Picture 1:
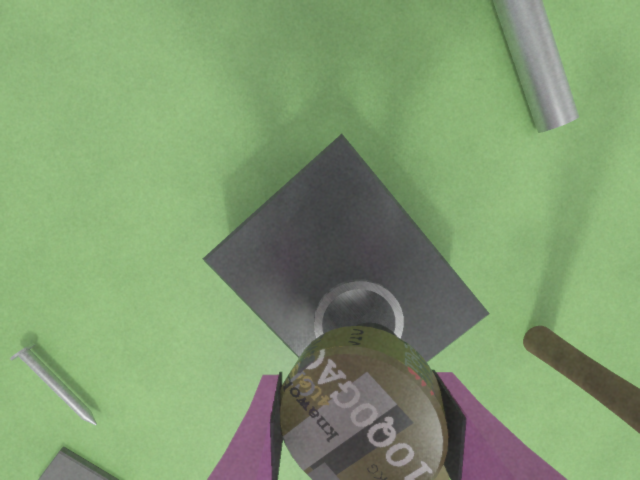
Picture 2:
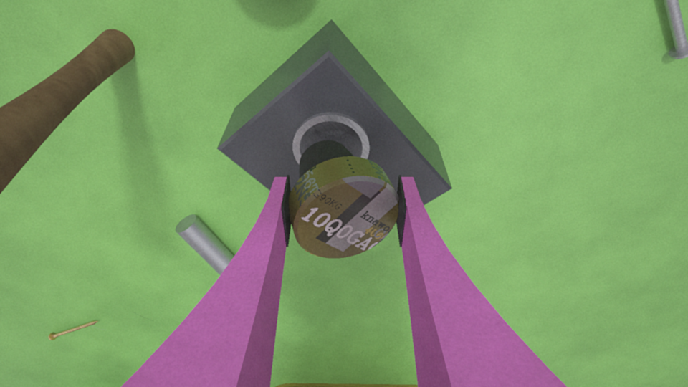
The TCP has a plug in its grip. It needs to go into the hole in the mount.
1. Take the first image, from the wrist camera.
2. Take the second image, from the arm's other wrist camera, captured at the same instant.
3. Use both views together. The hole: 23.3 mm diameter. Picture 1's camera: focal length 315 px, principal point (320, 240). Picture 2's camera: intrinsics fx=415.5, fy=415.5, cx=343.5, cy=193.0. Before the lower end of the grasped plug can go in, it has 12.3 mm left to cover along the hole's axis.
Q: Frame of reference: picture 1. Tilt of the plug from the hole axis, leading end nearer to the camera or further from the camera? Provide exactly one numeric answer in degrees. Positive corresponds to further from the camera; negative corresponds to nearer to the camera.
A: 7
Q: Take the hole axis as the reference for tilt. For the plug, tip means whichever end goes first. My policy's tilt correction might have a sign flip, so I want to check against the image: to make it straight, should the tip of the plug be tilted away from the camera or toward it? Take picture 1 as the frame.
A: The tip should be tilted toward the camera.
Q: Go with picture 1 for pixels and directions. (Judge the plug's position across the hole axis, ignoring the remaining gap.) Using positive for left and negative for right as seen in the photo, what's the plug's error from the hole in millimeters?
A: -0.9 mm
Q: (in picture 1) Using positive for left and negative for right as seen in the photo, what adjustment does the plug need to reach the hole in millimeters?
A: +0.9 mm
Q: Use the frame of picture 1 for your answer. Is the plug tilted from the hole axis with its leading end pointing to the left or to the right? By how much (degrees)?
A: 14° right
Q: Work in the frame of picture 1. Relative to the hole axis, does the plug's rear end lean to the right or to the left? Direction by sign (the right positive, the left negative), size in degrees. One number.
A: -14
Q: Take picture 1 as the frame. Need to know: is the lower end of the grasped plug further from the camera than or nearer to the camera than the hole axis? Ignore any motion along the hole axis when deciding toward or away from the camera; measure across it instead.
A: further
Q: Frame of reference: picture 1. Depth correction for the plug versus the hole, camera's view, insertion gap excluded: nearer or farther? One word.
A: nearer
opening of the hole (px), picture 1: (358, 324)
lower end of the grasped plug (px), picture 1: (371, 352)
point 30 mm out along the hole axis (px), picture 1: (377, 383)
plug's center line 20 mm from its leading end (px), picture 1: (362, 396)
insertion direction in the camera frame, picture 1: [-0.02, -0.17, 0.99]
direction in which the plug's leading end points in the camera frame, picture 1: [0.25, -0.13, 0.96]
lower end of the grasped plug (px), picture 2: (324, 162)
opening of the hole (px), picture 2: (331, 149)
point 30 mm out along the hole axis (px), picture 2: (328, 201)
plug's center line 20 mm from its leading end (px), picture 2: (339, 199)
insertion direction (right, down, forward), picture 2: [0.00, -0.63, 0.78]
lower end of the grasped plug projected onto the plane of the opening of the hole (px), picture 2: (325, 142)
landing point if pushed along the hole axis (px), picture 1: (364, 332)
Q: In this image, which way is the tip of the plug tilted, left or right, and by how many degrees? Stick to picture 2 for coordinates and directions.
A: Left, 16 degrees
